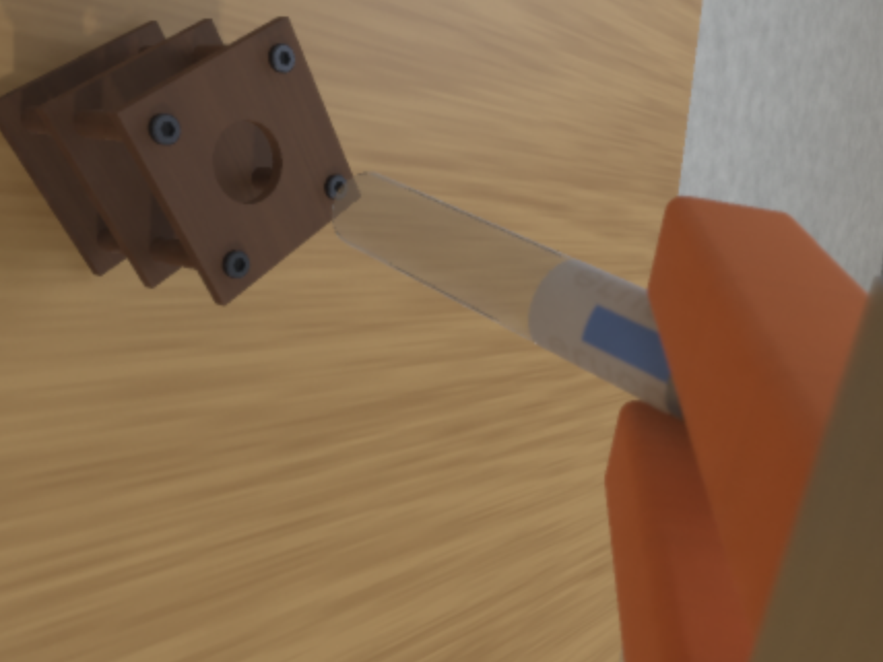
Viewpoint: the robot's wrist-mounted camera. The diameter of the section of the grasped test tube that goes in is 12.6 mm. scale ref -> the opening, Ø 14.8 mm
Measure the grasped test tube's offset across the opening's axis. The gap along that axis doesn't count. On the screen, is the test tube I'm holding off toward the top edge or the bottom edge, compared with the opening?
bottom
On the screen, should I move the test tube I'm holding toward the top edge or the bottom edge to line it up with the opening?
top
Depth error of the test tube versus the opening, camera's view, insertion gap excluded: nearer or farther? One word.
farther
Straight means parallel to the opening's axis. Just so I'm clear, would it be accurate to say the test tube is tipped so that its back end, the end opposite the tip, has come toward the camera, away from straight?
Yes
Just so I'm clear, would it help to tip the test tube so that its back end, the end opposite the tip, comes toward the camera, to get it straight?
No
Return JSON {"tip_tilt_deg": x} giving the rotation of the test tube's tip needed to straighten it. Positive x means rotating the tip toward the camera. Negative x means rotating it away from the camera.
{"tip_tilt_deg": 6}
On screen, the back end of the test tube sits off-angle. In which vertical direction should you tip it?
Up
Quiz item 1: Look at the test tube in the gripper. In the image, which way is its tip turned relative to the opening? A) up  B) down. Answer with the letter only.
A
